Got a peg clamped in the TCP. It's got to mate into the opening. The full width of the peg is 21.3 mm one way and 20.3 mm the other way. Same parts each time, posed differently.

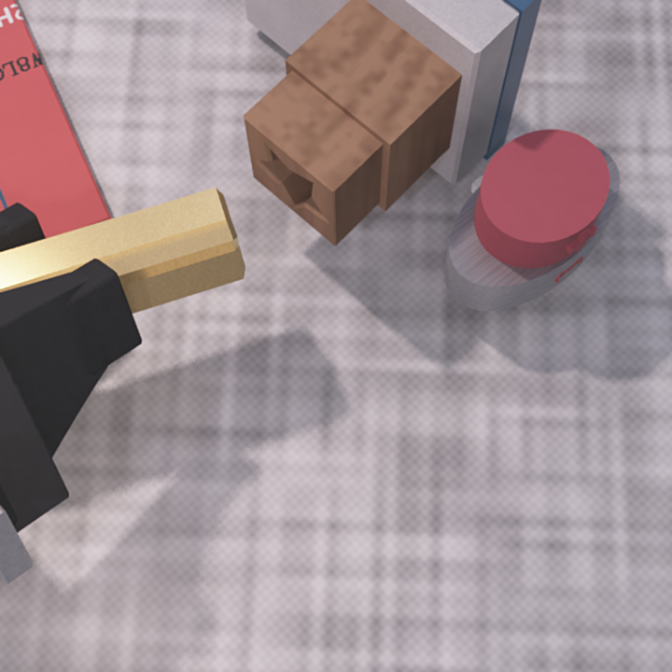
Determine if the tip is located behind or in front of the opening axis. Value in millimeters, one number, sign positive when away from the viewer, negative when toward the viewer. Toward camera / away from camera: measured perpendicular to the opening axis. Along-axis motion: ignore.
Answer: -3.4

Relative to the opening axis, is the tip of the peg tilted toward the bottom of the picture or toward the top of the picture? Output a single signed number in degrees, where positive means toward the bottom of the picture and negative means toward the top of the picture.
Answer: 26

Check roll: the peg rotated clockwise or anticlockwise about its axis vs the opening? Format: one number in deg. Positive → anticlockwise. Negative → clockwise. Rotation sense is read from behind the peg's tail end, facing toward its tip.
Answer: -1
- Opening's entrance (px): (290,184)
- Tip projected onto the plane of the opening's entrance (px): (289,176)
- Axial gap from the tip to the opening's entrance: 17.9 mm

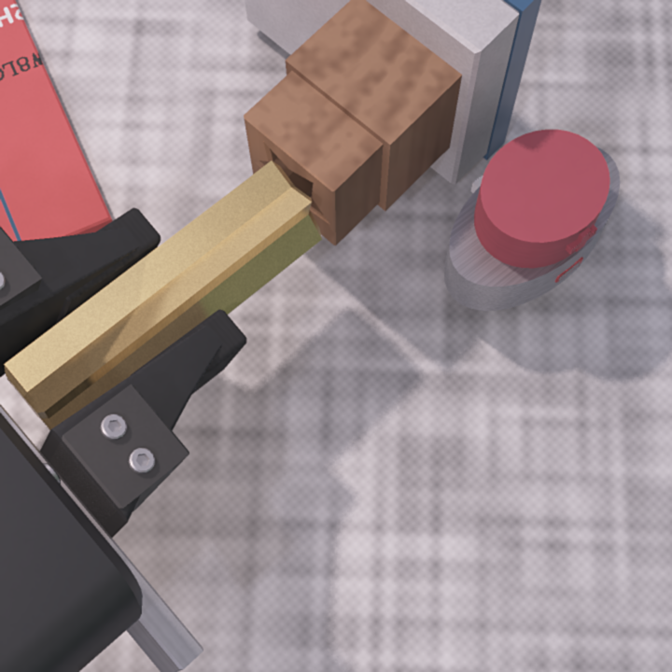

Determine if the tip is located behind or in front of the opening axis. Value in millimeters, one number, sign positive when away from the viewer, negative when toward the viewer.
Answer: -5.6

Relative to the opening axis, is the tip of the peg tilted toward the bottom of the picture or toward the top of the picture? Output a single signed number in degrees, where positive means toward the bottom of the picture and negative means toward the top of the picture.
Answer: 6

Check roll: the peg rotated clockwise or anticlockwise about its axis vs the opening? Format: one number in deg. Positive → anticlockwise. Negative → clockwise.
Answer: -2
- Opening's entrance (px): (290,184)
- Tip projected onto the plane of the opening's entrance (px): (304,187)
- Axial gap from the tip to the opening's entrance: 3.1 mm

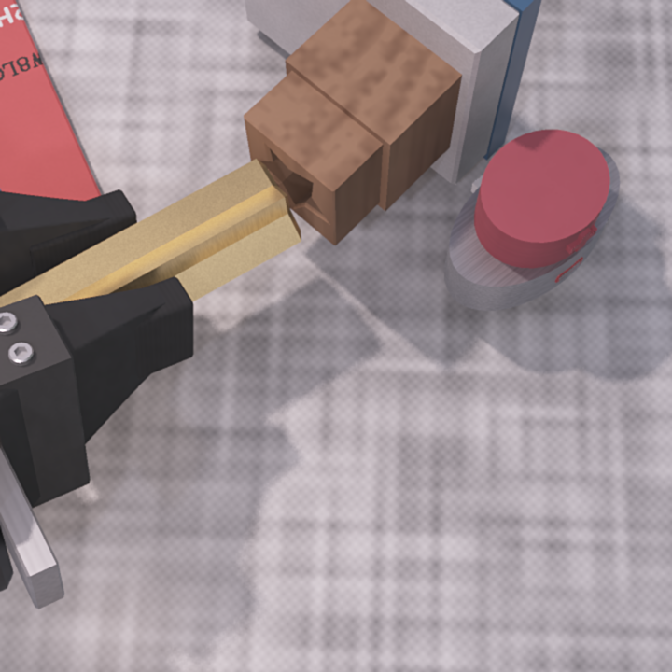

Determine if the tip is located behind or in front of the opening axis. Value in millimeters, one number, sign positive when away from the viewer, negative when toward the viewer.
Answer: 3.1

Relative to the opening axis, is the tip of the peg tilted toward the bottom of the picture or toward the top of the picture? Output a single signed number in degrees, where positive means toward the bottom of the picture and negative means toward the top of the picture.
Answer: 15

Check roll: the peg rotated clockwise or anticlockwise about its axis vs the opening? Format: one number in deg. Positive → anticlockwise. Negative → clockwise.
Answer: 11
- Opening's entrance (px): (290,184)
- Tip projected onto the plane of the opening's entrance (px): (290,190)
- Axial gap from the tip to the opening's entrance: 3.1 mm

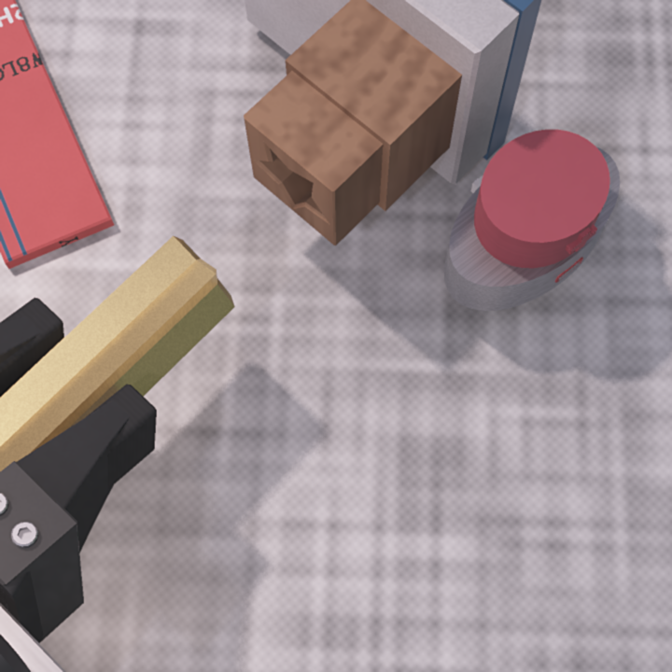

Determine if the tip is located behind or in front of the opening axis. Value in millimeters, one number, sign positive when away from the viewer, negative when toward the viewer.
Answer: 0.0

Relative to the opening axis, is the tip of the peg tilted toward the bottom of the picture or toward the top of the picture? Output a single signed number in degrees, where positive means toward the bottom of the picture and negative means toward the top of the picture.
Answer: 0

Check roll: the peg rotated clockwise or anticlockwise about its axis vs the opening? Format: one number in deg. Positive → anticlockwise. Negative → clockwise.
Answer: 0
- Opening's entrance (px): (290,184)
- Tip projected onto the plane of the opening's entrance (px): (290,184)
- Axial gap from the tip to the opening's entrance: 28.2 mm

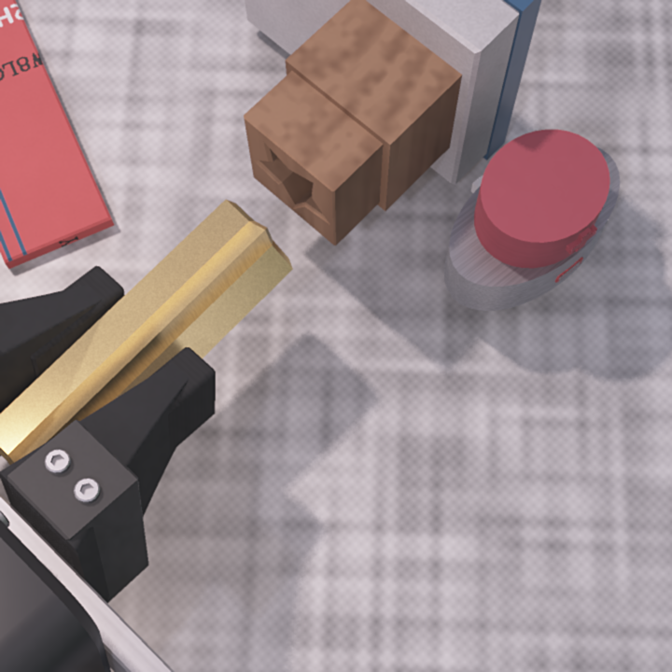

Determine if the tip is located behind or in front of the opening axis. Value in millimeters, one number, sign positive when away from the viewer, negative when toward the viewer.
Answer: -3.2

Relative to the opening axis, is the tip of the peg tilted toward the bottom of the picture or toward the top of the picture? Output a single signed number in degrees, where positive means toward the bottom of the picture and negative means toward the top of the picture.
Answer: 0

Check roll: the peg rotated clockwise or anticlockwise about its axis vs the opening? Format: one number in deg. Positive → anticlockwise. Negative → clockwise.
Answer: 14
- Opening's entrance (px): (290,184)
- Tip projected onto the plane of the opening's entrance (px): (303,191)
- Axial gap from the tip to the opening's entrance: 13.8 mm

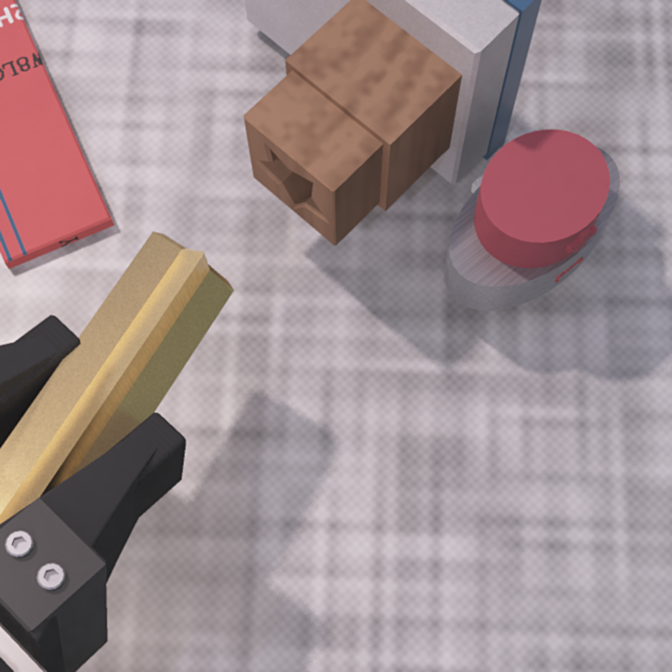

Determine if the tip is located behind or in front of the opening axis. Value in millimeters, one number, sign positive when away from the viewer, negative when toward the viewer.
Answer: -7.5

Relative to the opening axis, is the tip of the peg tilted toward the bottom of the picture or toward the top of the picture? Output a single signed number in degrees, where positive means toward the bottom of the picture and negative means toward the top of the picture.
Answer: -12

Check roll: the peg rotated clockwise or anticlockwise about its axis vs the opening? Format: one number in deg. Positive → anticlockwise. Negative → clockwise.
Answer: 11
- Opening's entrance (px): (290,184)
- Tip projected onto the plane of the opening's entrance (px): (289,168)
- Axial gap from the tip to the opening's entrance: 30.3 mm

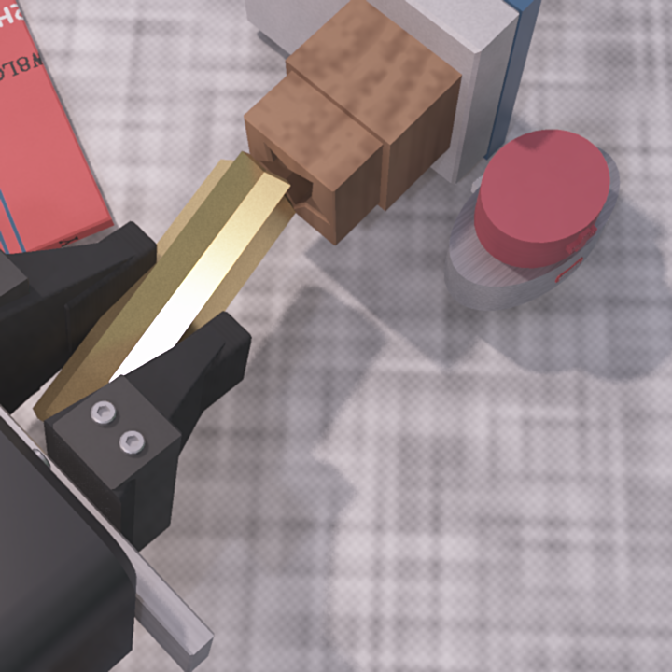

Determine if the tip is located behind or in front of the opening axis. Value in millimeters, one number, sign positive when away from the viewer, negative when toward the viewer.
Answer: 2.0

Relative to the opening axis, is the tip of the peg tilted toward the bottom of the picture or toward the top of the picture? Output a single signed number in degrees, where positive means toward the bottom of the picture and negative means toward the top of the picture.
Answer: -9

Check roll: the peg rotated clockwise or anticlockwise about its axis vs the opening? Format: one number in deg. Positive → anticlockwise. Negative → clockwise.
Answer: -15
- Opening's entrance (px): (290,184)
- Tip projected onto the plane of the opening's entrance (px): (272,168)
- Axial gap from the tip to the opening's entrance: 3.0 mm

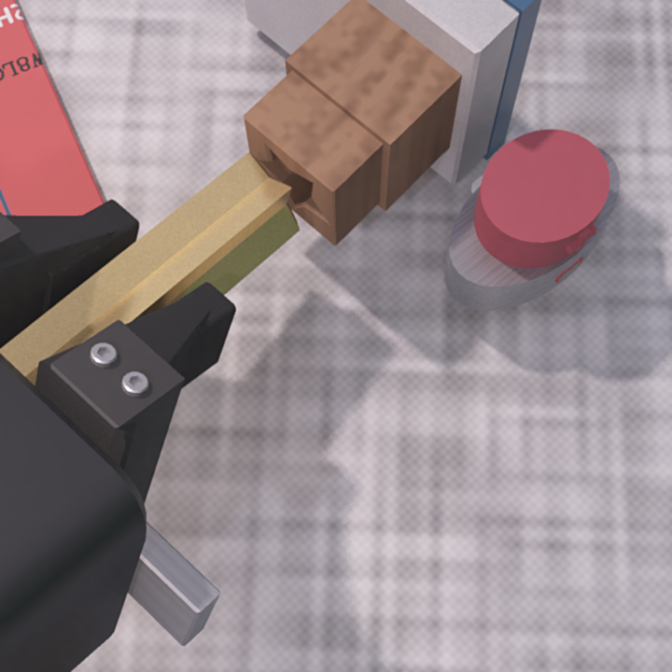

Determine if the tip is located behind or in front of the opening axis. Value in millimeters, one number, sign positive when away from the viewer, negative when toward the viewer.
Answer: 0.6

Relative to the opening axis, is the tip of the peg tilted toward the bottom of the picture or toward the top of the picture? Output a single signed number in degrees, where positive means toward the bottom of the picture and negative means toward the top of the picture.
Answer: 4

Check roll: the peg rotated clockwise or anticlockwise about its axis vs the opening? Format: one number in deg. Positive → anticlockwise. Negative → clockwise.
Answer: 0
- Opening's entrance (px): (290,184)
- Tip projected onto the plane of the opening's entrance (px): (283,178)
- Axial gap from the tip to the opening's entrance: 4.3 mm
